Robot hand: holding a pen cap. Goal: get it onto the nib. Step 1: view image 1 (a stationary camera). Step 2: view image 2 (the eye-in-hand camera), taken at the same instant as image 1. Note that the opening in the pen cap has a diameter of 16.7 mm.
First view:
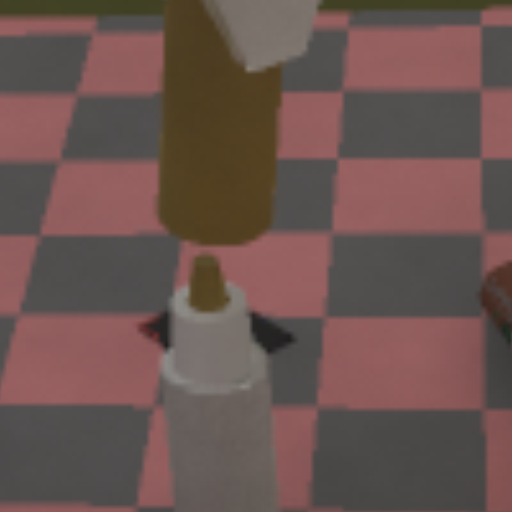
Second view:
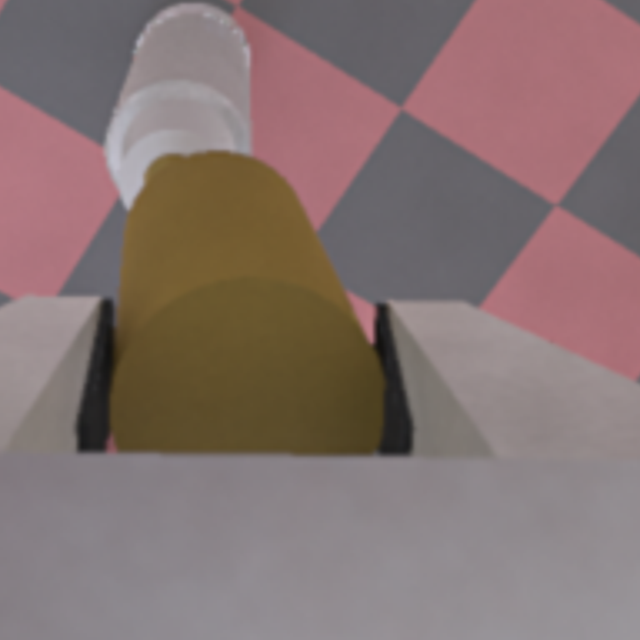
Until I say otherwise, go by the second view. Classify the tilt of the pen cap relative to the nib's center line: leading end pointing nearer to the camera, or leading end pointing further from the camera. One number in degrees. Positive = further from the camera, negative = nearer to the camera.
6
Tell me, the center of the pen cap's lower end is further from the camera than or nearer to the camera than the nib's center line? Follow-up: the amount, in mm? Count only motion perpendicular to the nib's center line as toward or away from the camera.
nearer, 0.7 mm
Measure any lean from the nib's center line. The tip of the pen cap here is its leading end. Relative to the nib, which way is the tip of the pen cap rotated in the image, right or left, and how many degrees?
Left, 3 degrees
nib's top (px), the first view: [205, 260]
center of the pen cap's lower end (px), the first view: [215, 216]
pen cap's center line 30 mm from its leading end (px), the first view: [222, 66]
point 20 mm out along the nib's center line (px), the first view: [196, 163]
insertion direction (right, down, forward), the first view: [0.12, 0.91, 0.39]
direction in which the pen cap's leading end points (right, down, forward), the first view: [0.01, 0.91, 0.42]
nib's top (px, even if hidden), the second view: [169, 204]
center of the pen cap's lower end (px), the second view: [216, 241]
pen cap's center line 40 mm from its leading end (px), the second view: [242, 374]
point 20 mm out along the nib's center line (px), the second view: [159, 267]
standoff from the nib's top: 12.3 mm
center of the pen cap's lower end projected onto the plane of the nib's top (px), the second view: [218, 204]
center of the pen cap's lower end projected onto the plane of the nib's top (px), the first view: [220, 275]
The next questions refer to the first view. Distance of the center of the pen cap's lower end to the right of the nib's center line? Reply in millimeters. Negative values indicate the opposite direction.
2.4
